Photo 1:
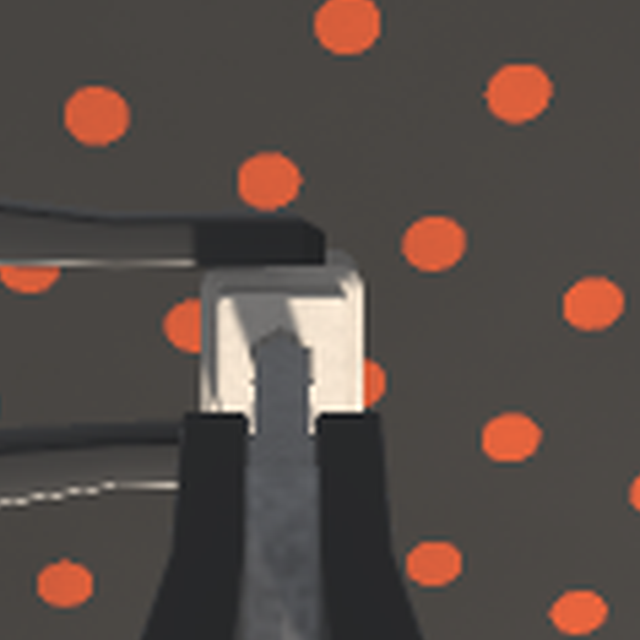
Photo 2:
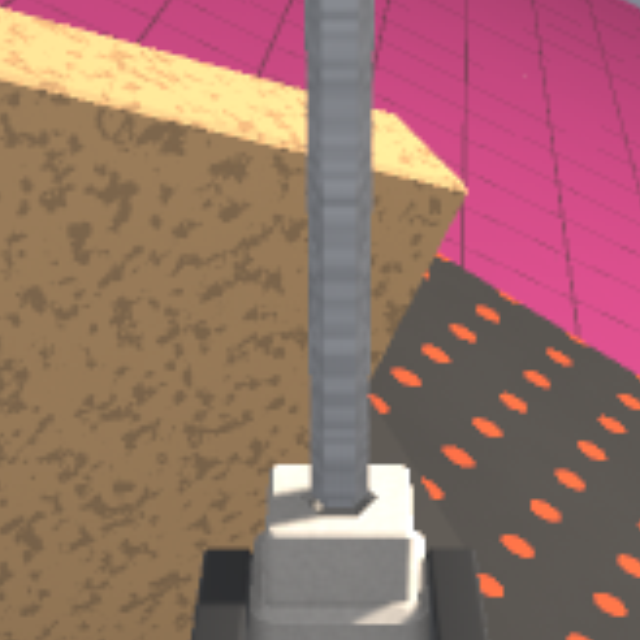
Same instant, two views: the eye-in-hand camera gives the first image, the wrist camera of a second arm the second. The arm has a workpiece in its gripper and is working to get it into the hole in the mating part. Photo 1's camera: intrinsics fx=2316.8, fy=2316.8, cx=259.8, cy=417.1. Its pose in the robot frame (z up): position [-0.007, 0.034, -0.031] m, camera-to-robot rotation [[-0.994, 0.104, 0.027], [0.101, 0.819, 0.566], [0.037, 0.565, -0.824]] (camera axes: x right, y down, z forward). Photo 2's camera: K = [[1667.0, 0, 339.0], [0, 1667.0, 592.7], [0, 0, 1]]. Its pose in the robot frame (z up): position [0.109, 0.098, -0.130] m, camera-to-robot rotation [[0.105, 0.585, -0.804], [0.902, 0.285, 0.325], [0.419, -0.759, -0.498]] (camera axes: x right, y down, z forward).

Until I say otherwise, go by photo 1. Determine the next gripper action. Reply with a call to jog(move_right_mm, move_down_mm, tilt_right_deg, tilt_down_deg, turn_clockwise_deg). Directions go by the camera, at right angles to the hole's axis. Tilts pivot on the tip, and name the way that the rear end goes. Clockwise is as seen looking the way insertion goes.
jog(0.0, 0.0, 0, 0, 0)
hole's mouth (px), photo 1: (281, 363)
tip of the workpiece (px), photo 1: (281, 364)
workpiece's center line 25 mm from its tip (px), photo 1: (281, 414)
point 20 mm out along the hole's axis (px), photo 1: (281, 402)
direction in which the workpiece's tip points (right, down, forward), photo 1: [0.01, -0.17, 0.99]
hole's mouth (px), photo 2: (339, 497)
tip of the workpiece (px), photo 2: (339, 496)
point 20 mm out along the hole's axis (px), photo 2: (339, 271)
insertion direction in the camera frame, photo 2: [0.00, 0.81, 0.59]
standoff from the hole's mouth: 0 mm
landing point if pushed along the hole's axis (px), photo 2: (339, 497)
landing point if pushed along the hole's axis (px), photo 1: (281, 363)
